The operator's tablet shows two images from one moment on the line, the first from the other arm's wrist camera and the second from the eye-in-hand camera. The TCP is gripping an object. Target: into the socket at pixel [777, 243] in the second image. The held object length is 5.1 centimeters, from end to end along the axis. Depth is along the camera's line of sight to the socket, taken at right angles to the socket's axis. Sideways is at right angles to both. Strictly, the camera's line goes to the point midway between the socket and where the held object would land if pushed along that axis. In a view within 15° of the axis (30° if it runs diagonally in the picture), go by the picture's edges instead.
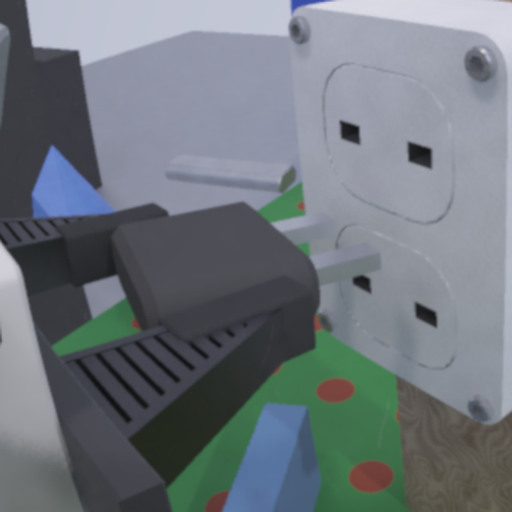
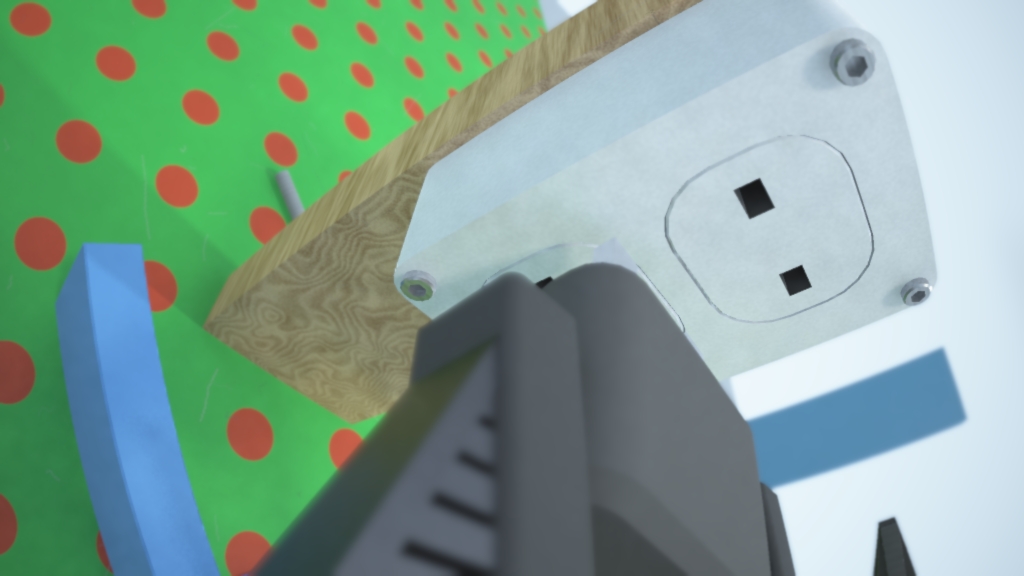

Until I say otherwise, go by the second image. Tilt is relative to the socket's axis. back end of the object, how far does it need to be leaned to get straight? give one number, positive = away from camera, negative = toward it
+14°
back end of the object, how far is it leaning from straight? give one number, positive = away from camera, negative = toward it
-14°
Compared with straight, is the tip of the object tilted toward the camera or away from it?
The tip is tilted 14° away from the camera.
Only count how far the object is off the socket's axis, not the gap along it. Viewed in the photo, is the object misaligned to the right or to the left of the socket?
Left
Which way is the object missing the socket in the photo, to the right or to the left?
It's missing it to the left.
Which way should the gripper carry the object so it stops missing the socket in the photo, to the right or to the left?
It should carry it to the right.
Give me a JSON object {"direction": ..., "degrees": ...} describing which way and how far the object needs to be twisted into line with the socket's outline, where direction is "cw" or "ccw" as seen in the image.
{"direction": "cw", "degrees": 3}
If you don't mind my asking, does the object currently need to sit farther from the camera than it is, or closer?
closer
